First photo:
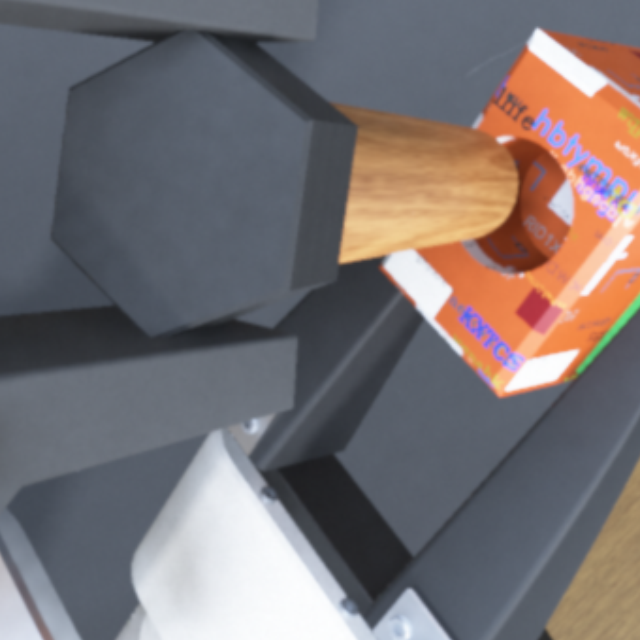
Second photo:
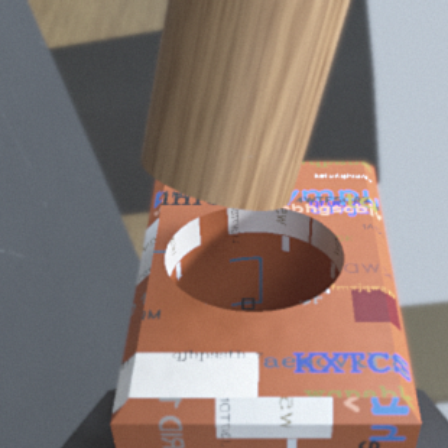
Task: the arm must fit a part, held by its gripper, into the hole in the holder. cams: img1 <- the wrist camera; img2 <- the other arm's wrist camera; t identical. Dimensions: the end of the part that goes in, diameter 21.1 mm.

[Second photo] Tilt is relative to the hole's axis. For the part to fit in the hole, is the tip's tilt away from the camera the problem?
No
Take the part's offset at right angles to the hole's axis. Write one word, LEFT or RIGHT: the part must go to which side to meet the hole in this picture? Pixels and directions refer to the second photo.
RIGHT
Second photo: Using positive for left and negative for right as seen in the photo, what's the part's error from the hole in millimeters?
+5.0 mm
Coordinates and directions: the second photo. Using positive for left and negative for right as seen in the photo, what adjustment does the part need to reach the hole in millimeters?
-5.0 mm
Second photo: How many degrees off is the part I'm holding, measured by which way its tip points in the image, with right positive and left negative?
-16°
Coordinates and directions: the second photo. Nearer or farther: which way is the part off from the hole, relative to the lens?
Farther
